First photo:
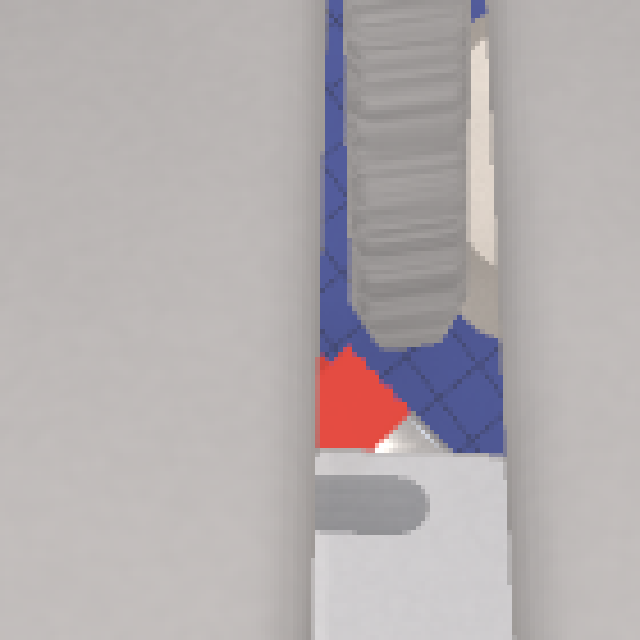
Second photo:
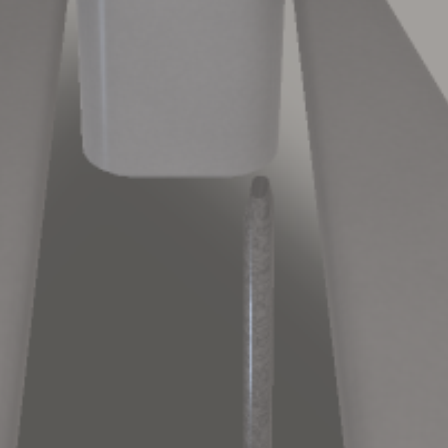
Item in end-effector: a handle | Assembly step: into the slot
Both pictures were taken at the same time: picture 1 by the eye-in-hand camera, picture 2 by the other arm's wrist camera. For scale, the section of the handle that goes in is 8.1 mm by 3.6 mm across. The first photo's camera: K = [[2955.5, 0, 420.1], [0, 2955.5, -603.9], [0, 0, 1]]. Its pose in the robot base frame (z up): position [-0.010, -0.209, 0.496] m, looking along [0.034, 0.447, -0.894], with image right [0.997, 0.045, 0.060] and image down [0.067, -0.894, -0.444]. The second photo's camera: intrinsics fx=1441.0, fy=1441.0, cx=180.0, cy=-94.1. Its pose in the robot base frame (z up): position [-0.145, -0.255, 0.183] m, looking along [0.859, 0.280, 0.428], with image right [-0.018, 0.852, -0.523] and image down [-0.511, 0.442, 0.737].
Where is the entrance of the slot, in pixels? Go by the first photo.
(361, 504)

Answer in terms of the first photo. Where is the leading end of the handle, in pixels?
(410, 335)

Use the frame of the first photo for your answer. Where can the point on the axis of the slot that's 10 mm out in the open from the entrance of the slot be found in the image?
(368, 408)

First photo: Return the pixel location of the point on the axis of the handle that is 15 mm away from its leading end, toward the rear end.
(408, 176)

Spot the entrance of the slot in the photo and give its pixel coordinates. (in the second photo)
(228, 127)

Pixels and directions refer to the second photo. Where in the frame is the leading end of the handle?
(259, 186)

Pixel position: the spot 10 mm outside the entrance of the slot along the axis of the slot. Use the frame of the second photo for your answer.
(226, 188)

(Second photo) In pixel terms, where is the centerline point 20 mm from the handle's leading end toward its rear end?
(258, 303)

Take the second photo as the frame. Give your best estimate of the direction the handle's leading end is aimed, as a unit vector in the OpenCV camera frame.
[-0.02, -0.90, -0.44]

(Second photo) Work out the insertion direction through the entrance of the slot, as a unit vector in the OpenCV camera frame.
[0.00, -0.87, -0.49]

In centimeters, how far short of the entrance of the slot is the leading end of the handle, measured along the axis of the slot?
1.2 cm

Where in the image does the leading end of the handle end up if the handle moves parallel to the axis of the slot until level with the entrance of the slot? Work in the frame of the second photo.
(262, 114)

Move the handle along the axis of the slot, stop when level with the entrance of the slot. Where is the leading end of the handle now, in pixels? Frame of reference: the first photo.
(401, 451)

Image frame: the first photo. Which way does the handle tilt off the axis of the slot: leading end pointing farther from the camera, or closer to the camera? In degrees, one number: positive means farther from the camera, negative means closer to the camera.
-1

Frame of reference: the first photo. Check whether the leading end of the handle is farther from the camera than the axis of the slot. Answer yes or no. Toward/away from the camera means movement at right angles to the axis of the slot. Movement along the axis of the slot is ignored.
Yes

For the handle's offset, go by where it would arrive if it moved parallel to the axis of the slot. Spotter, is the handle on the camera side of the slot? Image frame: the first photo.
No

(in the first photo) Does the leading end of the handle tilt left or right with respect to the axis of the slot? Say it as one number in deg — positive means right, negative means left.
3

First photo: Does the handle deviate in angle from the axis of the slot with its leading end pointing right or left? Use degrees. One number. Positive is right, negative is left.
3

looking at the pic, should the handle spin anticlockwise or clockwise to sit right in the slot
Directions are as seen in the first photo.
clockwise

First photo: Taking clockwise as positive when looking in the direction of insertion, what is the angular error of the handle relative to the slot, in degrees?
-9°

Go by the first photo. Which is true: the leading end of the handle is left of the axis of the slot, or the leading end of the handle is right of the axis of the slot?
Right

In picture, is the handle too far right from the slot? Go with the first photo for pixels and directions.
Yes

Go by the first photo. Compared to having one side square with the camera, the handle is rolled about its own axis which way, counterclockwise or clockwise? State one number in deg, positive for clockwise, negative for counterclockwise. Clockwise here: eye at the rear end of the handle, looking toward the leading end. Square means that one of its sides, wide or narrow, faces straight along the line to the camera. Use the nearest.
-9

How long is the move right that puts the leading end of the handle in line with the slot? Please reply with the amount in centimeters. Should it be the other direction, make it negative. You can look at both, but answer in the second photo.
-0.4

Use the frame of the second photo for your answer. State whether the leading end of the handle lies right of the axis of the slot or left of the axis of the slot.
Right
